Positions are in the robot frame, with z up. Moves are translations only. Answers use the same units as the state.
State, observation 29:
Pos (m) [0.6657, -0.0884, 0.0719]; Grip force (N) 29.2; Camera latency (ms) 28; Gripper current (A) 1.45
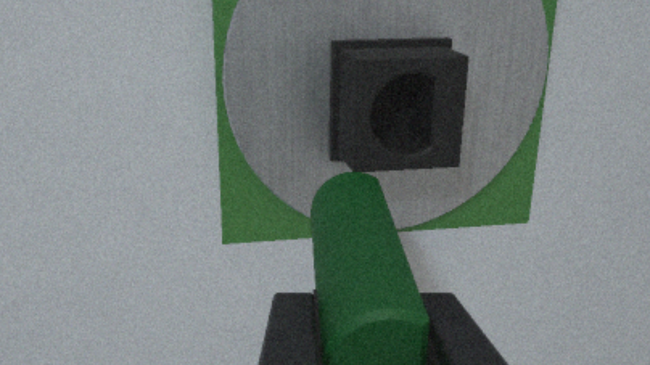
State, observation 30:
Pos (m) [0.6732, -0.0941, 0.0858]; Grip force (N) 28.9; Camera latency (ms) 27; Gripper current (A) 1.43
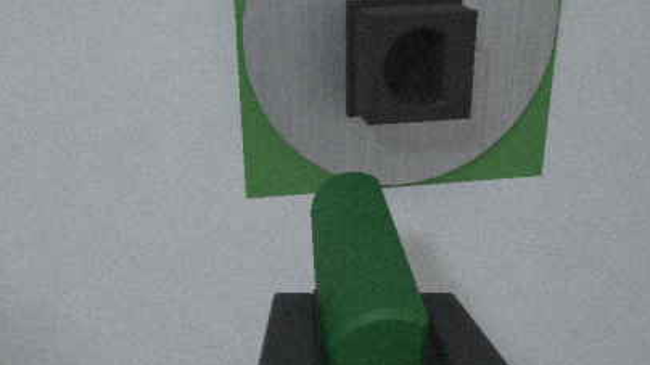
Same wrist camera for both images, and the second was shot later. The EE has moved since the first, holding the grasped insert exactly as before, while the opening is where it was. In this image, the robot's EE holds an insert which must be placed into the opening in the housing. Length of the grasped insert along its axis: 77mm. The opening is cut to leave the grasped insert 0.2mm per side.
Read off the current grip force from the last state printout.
28.9 N
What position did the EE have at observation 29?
[0.6657, -0.0884, 0.0719]
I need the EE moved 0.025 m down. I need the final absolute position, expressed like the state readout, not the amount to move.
[0.6732, -0.0941, 0.0608]
